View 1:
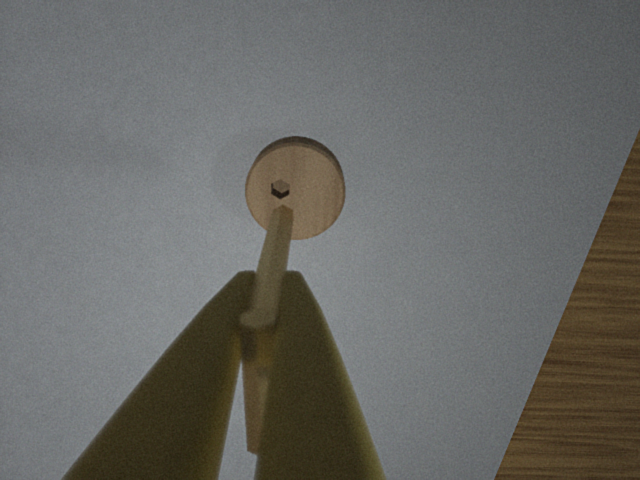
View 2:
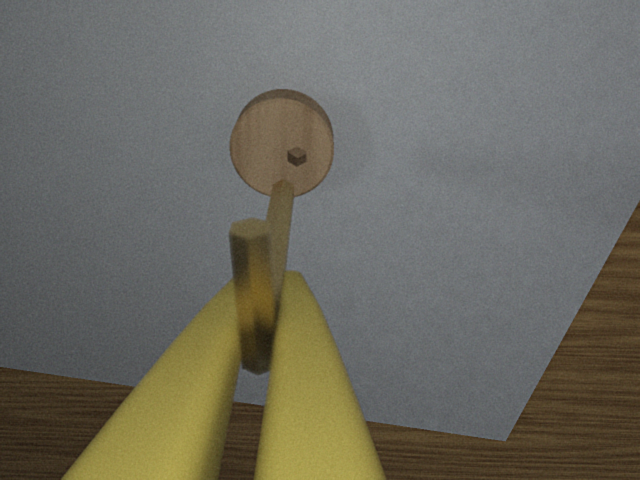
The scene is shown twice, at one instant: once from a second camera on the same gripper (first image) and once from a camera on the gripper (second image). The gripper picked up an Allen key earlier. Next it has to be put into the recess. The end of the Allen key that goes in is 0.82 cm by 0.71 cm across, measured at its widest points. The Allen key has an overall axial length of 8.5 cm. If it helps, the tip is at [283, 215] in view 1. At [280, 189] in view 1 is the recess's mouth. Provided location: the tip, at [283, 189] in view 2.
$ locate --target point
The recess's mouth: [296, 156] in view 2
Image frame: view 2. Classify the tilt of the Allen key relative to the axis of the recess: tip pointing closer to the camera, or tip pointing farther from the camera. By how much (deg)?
0.0 degrees
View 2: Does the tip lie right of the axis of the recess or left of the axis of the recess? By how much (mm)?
Left, 3 mm
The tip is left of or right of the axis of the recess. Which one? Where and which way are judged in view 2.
Left
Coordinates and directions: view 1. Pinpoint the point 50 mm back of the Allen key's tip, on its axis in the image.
[271, 274]
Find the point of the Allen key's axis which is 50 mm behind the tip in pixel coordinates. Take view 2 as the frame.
[271, 267]
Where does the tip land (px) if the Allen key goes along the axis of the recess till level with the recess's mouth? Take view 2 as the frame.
[289, 155]
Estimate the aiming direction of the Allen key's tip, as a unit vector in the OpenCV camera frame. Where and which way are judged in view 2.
[0.00, -0.49, 0.87]
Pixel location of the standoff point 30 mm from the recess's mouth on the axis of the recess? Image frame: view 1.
[274, 211]
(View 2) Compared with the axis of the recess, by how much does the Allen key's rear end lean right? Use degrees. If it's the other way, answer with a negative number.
0.0
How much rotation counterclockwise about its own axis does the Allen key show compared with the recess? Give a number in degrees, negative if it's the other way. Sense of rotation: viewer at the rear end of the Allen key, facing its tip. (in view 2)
2.9
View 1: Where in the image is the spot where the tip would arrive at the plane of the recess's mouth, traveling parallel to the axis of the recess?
[288, 190]
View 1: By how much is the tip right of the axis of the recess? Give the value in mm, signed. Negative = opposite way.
3
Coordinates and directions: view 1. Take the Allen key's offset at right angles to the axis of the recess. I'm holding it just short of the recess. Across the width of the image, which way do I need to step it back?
To the left.
